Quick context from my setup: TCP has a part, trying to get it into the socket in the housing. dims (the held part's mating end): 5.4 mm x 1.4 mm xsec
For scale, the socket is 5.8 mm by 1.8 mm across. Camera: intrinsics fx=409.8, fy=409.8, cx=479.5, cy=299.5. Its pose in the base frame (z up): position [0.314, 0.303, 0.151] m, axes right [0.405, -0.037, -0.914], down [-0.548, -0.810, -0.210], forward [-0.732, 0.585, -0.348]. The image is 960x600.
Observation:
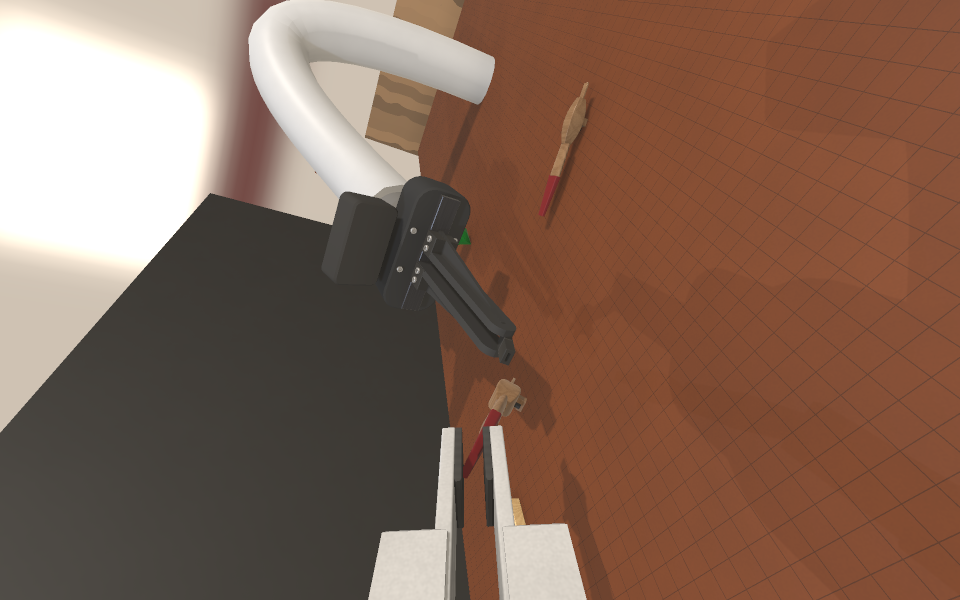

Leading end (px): (512, 382)
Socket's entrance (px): (507, 357)
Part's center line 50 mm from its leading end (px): (497, 411)
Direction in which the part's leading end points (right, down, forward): [0.20, -0.03, 0.98]
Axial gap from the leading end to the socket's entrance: 21.5 mm
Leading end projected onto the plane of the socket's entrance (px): (508, 360)
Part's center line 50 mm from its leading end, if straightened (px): (525, 454)
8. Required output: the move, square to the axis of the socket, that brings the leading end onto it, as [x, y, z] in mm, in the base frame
[1.4, 1.1, 1.1]
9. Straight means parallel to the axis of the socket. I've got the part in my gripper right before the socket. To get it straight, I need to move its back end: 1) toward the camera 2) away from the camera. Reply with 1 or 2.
2
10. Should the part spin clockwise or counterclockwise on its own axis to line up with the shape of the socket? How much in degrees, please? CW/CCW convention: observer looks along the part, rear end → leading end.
Can't tell exactly from this view: probably between 15° clockwise and 14° counterclockwise. I'd look again from closer, or from another side.
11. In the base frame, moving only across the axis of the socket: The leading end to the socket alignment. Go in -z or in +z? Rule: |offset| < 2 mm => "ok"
ok
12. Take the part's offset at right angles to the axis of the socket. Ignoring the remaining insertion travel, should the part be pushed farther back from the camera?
No.
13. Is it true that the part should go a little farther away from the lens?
No
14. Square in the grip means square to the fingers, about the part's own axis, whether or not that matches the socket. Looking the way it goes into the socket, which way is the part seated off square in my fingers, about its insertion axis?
Clockwise
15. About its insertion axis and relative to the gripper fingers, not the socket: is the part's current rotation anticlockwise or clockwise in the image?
clockwise
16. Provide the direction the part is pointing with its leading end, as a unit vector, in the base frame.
[-0.62, 0.59, -0.52]
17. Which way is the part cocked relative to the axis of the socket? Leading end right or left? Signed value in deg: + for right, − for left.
9
